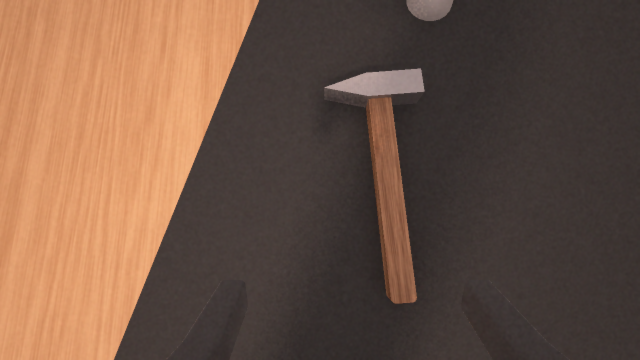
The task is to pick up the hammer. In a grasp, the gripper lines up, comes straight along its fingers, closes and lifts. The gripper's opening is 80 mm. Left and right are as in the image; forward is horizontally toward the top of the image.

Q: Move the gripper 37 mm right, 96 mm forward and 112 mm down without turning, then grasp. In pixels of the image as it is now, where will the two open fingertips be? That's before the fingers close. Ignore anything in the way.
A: (334, 143) and (430, 142)

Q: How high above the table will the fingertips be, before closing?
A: 11 mm

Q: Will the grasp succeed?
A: Yes.

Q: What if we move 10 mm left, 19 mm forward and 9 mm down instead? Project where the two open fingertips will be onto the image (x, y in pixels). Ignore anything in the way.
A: (231, 242) and (422, 241)

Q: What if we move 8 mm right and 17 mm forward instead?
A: (269, 249) and (479, 248)

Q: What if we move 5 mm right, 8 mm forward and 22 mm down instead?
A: (271, 266) and (447, 266)

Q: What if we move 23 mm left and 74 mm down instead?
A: (244, 268) and (368, 268)

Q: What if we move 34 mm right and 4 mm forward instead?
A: (336, 283) and (554, 283)

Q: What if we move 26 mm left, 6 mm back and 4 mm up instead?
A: (170, 315) and (394, 316)

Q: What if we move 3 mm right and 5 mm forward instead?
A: (254, 282) and (468, 282)

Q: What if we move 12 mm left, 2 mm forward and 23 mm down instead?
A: (235, 279) and (410, 279)
